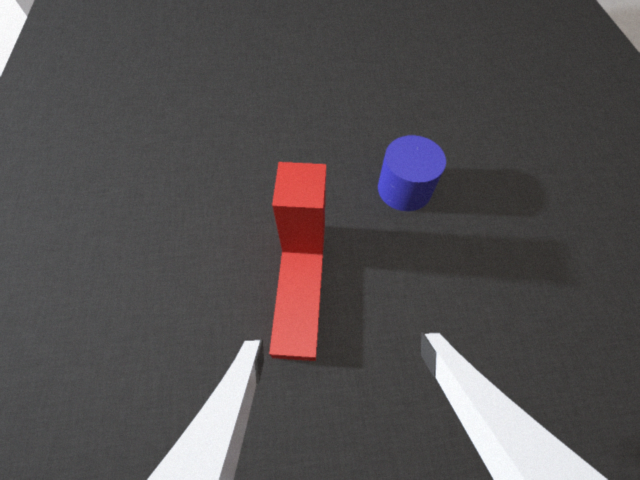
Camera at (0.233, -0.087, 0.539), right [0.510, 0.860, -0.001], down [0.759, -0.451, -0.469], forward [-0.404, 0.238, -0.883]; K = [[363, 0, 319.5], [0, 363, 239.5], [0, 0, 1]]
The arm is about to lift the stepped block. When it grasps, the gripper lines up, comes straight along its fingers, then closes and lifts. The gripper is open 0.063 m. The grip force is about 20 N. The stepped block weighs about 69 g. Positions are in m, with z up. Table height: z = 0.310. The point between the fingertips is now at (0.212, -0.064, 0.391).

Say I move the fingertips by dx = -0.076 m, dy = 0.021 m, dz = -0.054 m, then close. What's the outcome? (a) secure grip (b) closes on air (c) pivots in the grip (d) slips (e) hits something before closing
a
